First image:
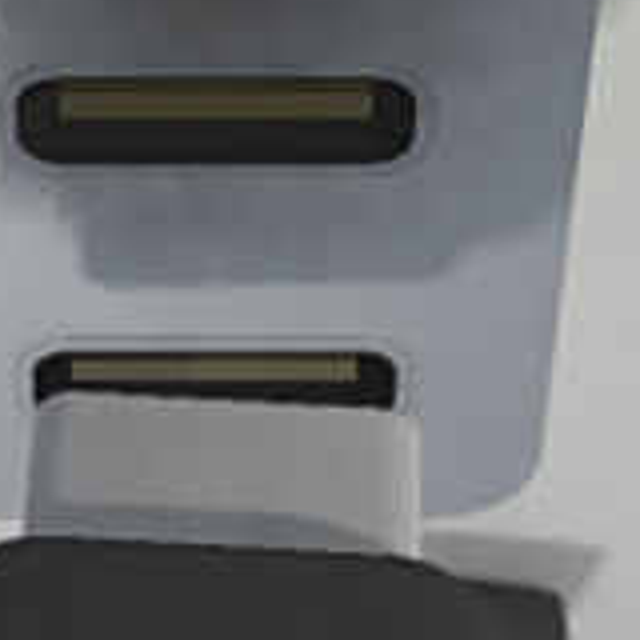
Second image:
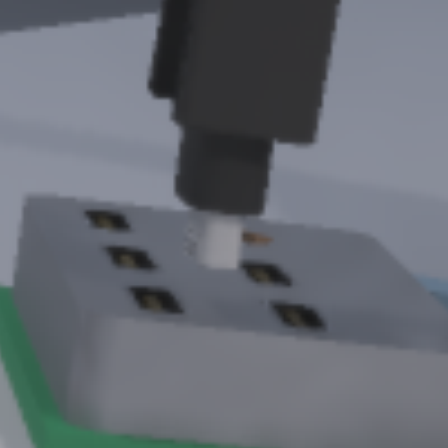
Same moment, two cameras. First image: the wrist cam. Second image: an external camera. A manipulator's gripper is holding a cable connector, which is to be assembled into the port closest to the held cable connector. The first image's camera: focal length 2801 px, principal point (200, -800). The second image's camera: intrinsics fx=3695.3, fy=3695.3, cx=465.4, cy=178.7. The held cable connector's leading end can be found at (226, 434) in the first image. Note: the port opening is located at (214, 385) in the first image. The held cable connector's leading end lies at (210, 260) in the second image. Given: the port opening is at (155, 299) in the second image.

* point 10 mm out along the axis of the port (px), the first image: (215, 588)
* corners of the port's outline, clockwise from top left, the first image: (29, 348), (400, 348), (394, 421), (33, 421)
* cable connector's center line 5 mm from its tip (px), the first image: (221, 541)
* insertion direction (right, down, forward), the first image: [0.00, -0.58, 0.81]
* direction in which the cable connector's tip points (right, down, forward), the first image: [0.06, -0.58, 0.81]
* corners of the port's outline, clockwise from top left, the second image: (126, 285), (170, 290), (185, 314), (140, 309)
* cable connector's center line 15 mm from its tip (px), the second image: (224, 156)
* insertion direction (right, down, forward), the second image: [-0.15, 0.98, 0.14]
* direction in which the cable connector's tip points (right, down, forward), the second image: [-0.14, 0.99, 0.08]
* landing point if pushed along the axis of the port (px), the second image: (203, 305)
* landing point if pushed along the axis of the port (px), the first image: (225, 303)
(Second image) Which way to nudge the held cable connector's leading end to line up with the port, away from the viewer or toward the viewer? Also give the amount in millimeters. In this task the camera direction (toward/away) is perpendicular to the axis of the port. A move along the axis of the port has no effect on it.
toward, 0.5 mm
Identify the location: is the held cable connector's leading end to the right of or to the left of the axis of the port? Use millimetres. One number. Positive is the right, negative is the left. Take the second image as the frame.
6.8
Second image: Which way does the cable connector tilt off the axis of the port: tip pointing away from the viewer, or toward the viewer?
toward
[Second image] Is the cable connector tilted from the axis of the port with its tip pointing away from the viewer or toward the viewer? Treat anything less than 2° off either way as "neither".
toward
